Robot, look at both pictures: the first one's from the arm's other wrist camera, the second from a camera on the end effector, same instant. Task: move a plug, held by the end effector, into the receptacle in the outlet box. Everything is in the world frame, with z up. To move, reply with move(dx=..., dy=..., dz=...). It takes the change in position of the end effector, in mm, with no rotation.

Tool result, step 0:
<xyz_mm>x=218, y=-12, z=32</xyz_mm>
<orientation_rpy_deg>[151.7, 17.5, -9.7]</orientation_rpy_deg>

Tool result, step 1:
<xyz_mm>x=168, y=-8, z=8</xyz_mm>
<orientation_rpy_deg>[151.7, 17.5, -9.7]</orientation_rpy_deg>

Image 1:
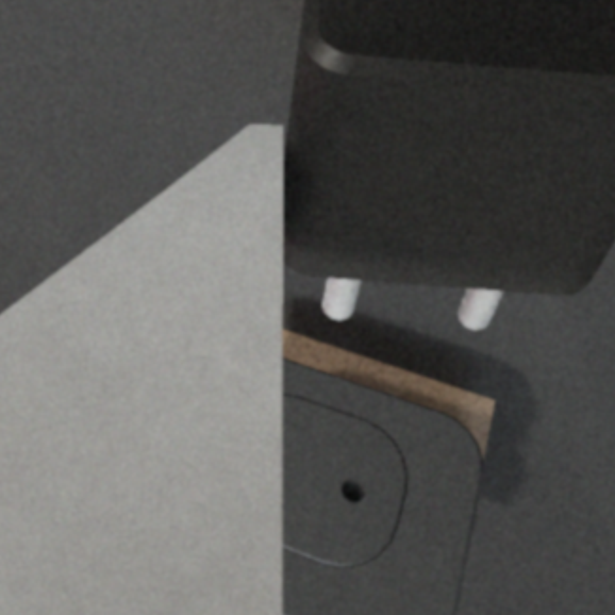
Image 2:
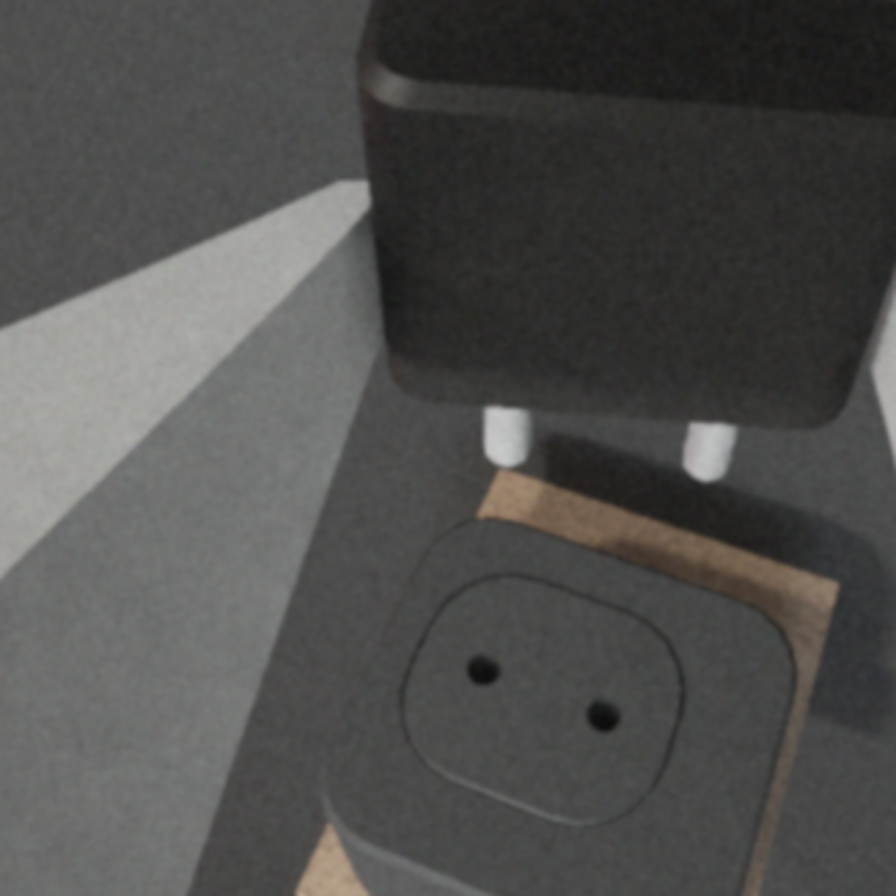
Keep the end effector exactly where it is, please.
move(dx=0, dy=0, dz=0)

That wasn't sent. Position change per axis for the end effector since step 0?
x=-50, y=4, z=-24

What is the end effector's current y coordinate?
-8 mm
